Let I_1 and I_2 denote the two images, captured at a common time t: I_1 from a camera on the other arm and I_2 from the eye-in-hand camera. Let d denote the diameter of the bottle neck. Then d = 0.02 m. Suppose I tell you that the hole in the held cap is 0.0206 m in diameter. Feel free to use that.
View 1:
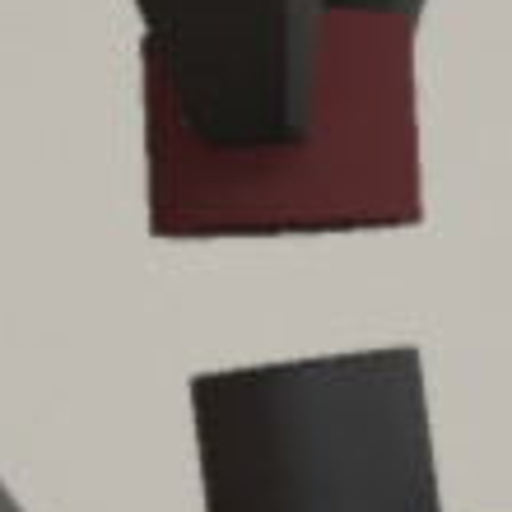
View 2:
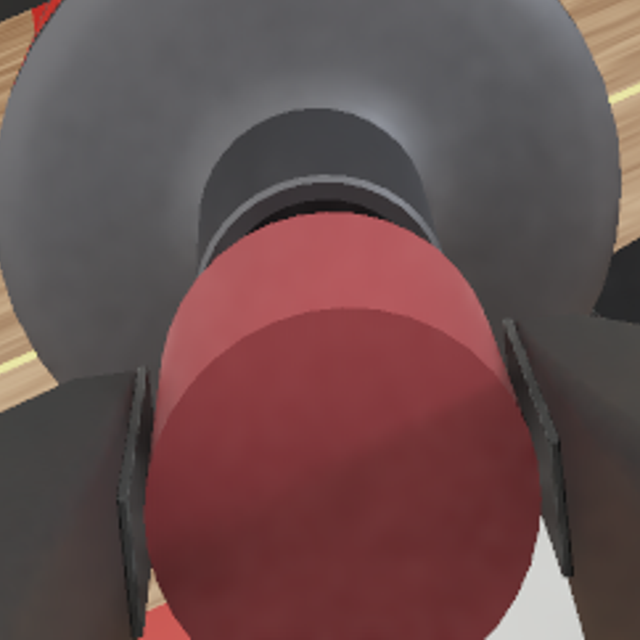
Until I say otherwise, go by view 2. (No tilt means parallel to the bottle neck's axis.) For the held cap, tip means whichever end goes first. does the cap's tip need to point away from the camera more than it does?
no
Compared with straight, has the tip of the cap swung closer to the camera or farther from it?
farther
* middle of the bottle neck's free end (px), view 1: (303, 360)
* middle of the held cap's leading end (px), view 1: (286, 230)
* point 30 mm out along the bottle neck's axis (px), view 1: (257, 19)
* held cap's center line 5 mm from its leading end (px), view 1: (283, 172)
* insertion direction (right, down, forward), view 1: [0.13, 0.99, -0.06]
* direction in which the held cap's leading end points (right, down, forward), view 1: [0.05, 1.00, -0.04]
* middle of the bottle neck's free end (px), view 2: (323, 301)
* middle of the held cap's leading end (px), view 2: (329, 378)
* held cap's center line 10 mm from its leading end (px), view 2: (337, 448)
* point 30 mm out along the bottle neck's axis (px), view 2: (351, 546)
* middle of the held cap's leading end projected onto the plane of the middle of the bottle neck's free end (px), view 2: (320, 301)
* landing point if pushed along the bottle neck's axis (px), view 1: (304, 360)
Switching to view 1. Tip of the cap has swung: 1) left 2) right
1
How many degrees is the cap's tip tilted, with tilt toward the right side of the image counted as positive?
-5°
